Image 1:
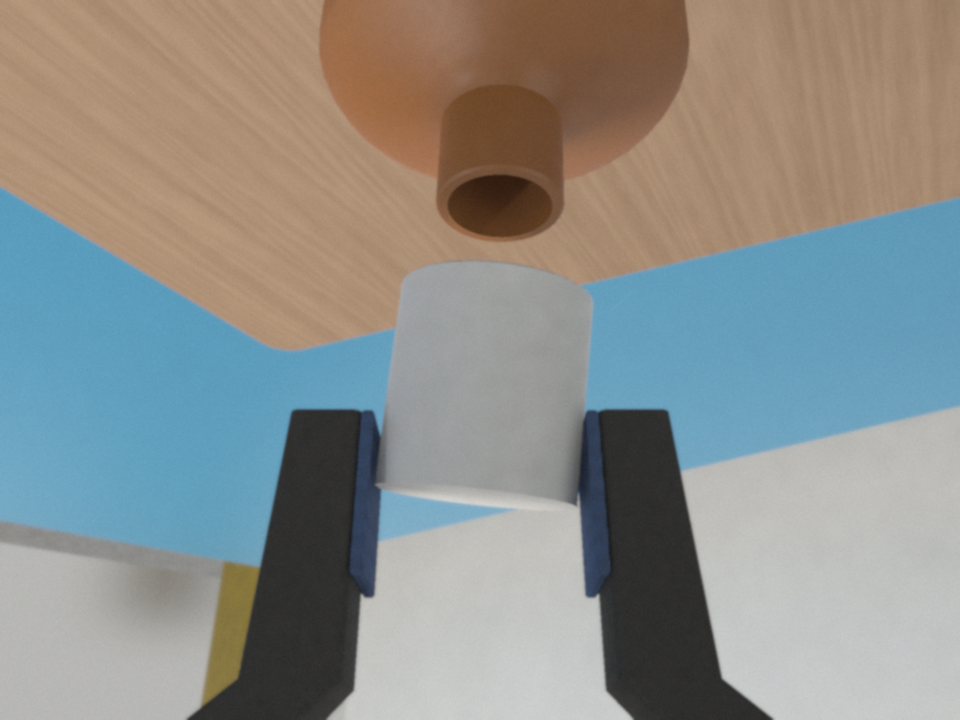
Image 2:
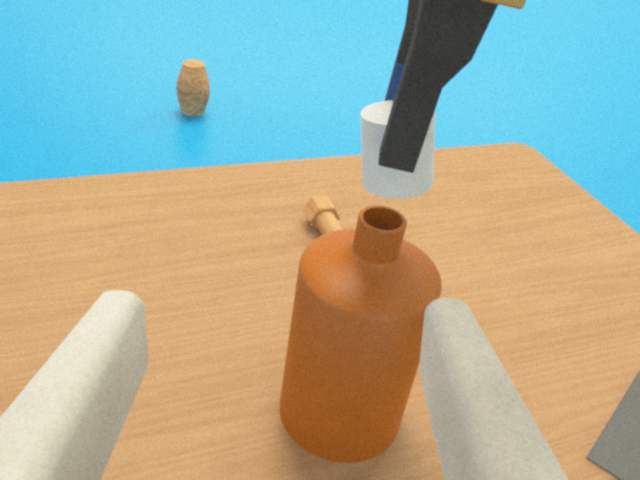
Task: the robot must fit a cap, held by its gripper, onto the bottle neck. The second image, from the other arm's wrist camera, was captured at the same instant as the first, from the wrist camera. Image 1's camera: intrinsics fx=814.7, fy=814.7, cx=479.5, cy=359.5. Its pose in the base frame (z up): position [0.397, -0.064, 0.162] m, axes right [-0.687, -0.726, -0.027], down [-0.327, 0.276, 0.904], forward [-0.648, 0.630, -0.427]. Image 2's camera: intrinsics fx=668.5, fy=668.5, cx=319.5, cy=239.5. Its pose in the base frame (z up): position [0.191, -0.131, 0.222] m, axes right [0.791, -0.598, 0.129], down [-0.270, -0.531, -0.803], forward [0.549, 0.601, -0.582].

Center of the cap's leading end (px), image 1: (497, 295)
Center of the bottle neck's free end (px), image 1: (499, 207)
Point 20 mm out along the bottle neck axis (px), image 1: (497, 346)
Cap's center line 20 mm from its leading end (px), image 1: (479, 461)
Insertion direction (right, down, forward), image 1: [0.03, -0.90, 0.43]
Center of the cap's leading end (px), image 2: (397, 183)
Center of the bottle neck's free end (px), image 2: (382, 218)
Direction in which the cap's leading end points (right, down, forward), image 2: [0.05, 0.86, 0.50]
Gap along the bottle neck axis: 14.3 mm
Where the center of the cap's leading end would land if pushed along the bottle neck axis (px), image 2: (389, 219)
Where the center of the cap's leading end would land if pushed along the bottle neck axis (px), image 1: (499, 197)
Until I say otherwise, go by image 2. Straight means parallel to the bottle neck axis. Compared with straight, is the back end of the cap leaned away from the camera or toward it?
Away from the camera
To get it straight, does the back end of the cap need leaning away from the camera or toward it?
Toward the camera
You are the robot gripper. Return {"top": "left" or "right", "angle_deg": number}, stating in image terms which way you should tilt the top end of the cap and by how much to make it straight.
{"top": "right", "angle_deg": 11}
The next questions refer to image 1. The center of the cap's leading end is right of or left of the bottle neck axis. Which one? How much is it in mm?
Left, 0.1 mm
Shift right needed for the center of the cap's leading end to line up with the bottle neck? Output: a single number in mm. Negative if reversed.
0.1
